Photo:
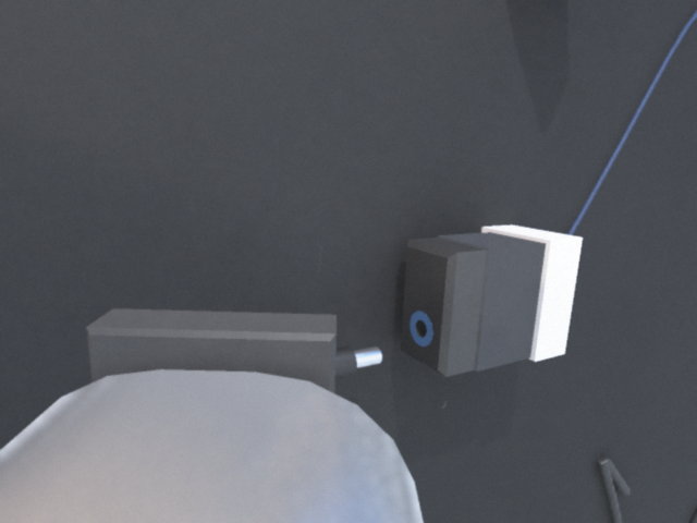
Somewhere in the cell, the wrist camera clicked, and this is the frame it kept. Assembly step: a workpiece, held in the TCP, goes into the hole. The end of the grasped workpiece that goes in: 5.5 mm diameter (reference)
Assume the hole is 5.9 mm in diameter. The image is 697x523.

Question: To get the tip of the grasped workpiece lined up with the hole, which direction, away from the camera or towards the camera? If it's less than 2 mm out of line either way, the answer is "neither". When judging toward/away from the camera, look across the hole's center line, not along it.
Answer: Towards
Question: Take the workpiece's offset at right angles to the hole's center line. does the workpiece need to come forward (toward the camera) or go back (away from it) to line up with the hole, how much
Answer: forward, 4 mm
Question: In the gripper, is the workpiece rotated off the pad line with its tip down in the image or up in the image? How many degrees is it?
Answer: 1° down
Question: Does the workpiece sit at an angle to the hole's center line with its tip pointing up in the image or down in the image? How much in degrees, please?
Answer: 0°
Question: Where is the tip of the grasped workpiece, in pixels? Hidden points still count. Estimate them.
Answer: [379, 354]
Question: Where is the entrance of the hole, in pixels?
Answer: [421, 328]
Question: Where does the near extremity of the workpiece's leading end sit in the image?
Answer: [382, 354]
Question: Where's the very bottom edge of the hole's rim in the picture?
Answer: [423, 337]
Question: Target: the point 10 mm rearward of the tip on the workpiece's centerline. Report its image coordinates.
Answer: [352, 360]
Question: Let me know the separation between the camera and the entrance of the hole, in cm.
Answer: 16.4 cm
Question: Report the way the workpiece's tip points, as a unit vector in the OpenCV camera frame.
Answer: [0.87, -0.09, 0.49]
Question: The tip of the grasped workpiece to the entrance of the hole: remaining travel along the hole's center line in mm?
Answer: 15 mm
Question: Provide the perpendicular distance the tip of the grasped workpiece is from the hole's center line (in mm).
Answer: 7
